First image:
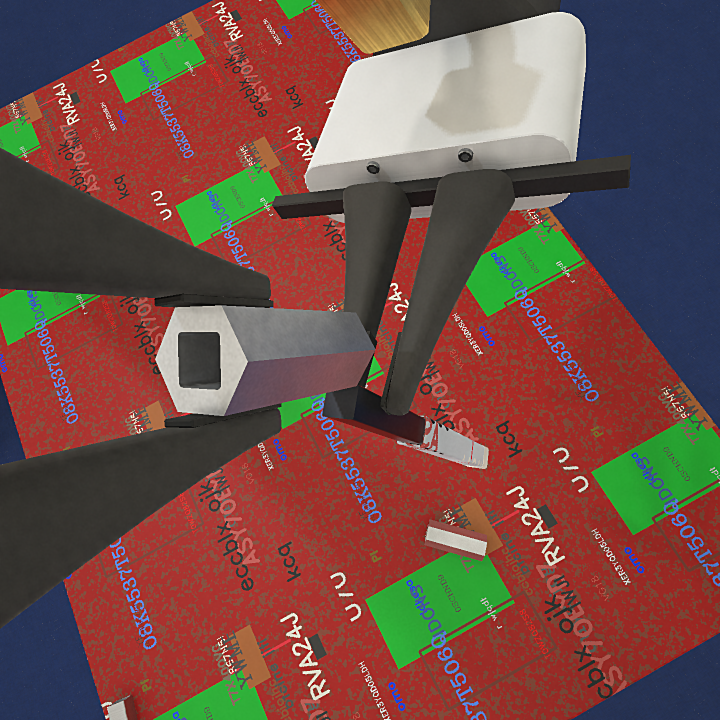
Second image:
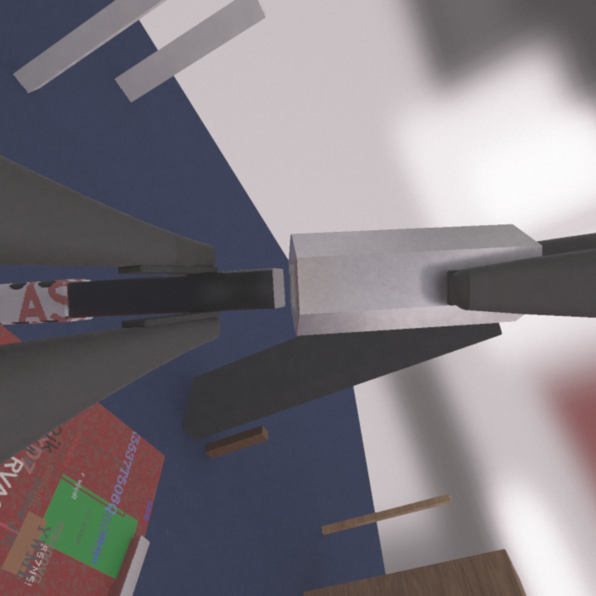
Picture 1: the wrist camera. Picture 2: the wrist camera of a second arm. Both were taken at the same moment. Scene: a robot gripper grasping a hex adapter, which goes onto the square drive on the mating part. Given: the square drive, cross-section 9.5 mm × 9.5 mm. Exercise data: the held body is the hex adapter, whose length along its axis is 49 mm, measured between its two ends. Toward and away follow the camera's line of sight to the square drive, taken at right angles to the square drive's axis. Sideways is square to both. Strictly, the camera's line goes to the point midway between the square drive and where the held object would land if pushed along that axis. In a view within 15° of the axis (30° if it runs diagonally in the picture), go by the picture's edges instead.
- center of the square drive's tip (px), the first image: (340, 400)
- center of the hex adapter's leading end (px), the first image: (338, 349)
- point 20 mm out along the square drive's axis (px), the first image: (301, 384)
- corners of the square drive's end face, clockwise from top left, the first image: (328, 381), (359, 384), (353, 419), (321, 416)
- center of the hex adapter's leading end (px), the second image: (292, 285)
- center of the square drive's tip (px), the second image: (279, 287)
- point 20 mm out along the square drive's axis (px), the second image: (361, 283)
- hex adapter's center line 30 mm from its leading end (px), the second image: (429, 277)
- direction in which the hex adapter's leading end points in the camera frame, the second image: [-1.00, 0.06, -0.08]
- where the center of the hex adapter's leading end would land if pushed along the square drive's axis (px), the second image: (263, 286)
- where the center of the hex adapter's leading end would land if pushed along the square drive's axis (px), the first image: (349, 355)

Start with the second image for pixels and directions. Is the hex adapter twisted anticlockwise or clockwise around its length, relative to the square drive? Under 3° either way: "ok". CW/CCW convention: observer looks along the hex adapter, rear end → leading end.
ok

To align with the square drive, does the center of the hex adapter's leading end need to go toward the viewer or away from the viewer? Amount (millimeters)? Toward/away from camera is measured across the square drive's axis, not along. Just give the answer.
away, 12.3 mm

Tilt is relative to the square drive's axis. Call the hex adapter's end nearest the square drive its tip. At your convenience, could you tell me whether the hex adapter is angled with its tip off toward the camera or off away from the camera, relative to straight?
Toward
